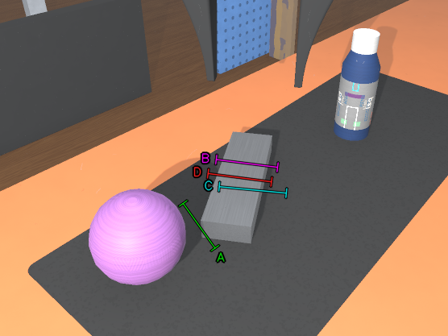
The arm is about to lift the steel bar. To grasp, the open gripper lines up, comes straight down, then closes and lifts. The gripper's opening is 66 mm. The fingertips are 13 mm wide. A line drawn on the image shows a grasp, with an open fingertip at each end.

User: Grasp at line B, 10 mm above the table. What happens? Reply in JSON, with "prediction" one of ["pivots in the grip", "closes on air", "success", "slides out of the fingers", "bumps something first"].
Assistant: {"prediction": "pivots in the grip"}
